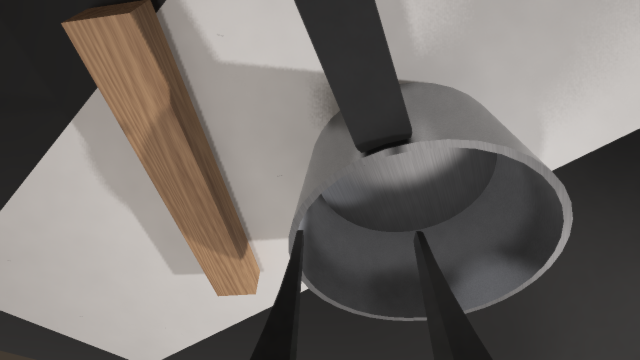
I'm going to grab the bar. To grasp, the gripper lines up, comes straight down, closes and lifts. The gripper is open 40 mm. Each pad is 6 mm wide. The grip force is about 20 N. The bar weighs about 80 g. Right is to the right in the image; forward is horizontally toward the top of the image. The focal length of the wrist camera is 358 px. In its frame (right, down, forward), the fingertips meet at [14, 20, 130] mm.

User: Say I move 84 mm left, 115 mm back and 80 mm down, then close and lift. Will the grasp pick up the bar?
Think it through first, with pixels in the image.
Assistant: Open fingertips: [202, 252] and [255, 253]
Their height above the table: 7 mm
Way in: clear.
The fingers overlap it by 14 mm from their tips.
Width at the pads: 31 mm
Once gripped, the pads press on it about 5° from head-on.
Weight: about 80 g
Center of mass: [193, 187], 68 mm horizontally from the middle of where it's gripped
The pads can hold that.
Answer: Yes.

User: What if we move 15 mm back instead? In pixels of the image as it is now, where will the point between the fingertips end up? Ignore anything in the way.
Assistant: [355, 260]

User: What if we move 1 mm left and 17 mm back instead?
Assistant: [353, 264]

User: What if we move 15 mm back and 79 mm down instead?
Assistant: [349, 145]

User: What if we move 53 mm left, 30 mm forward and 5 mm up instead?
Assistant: [190, 177]

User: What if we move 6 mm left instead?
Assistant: [343, 234]

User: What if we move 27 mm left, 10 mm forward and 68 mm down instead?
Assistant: [297, 113]

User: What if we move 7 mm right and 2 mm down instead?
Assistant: [378, 232]
